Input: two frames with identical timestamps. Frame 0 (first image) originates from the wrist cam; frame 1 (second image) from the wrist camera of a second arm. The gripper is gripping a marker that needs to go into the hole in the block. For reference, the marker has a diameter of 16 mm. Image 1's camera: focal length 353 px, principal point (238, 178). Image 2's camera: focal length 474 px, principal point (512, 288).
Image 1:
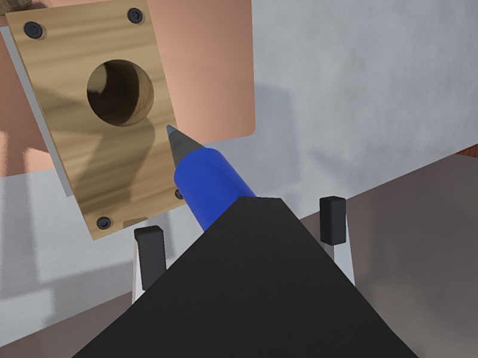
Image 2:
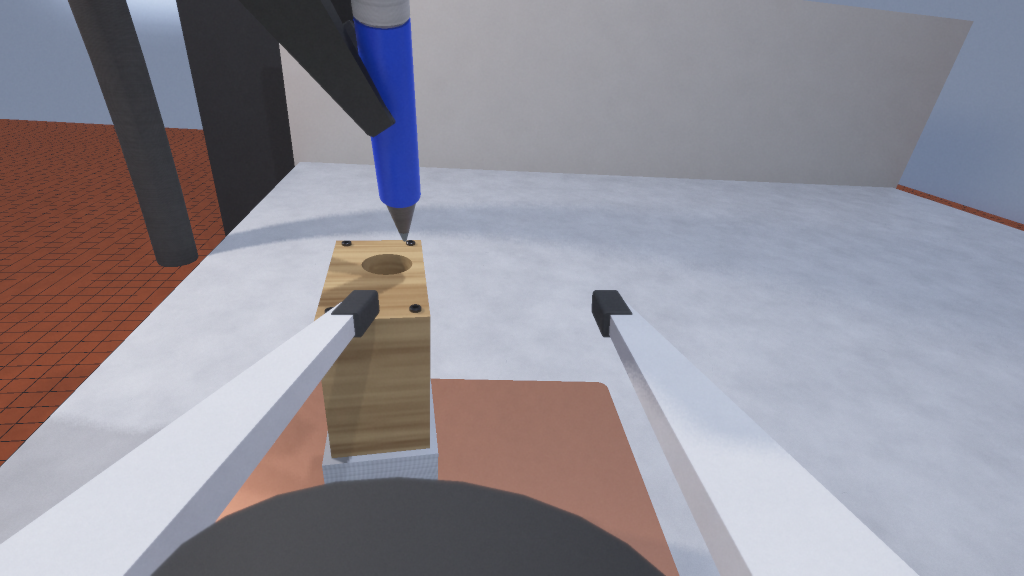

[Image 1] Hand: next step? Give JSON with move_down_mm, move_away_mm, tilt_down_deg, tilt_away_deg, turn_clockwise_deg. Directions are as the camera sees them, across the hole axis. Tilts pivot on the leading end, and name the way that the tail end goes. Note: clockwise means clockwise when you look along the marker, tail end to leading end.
{"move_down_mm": -6.1, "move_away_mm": -13.2, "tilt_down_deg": -21, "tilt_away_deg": -9, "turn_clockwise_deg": 0}
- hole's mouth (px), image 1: (122, 93)
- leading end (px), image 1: (168, 126)
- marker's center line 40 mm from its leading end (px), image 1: (223, 204)
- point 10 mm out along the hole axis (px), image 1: (129, 95)
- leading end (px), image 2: (404, 240)
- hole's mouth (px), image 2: (387, 263)
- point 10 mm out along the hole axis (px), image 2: (386, 244)
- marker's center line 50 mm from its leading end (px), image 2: (394, 139)
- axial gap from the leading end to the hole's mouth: 16.7 mm
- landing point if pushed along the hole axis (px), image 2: (405, 274)
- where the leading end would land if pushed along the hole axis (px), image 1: (153, 121)
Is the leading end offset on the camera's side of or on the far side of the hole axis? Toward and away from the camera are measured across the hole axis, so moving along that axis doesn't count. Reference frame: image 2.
camera's side
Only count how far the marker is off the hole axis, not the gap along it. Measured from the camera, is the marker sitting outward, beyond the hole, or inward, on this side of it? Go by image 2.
Inward
